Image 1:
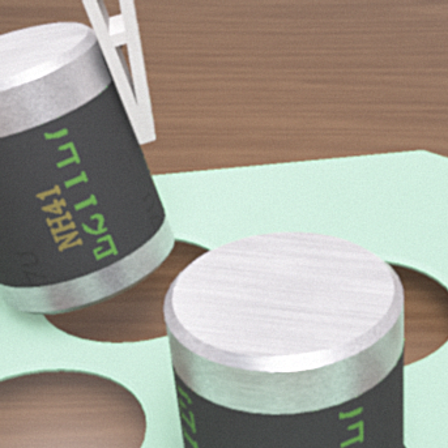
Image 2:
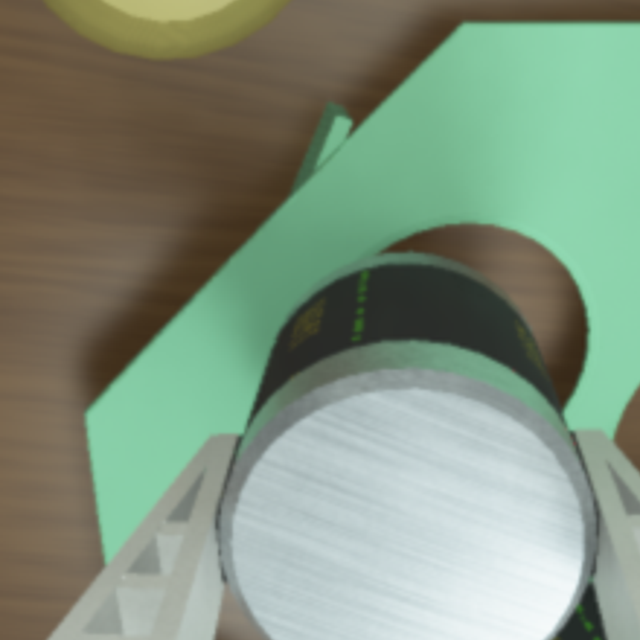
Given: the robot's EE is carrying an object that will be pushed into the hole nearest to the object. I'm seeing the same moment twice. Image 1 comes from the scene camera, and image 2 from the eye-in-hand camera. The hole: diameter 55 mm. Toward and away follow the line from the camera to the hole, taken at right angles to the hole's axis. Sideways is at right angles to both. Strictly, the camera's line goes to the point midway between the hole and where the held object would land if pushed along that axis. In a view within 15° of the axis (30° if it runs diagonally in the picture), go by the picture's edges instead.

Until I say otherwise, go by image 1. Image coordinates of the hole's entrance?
[135, 283]
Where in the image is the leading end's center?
[91, 269]
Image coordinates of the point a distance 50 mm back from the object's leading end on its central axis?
[22, 107]
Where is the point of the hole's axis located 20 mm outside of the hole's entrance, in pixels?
[126, 224]
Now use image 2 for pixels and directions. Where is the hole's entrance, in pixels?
[457, 359]
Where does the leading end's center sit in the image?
[405, 382]
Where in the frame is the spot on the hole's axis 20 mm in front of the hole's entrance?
[486, 409]
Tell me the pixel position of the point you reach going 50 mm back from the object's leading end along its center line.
[407, 504]
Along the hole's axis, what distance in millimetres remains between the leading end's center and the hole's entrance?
7 mm
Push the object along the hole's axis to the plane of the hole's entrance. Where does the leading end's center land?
[397, 366]
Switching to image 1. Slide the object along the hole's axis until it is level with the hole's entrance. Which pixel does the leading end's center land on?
[94, 289]
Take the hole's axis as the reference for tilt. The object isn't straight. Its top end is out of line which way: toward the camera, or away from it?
away
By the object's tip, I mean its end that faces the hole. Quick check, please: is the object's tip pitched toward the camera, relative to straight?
Yes
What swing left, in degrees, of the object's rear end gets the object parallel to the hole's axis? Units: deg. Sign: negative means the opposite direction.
-11
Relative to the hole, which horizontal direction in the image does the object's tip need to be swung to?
Left
